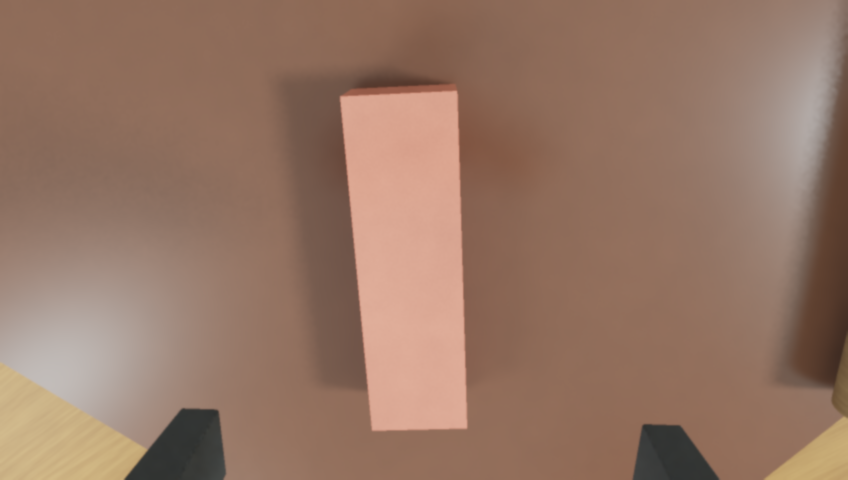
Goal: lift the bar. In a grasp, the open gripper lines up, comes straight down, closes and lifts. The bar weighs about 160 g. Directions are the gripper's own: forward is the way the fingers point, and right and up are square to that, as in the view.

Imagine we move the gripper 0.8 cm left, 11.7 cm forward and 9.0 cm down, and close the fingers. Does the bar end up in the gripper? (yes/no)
no

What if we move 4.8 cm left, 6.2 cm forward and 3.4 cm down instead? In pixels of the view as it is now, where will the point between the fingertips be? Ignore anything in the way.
[290, 403]
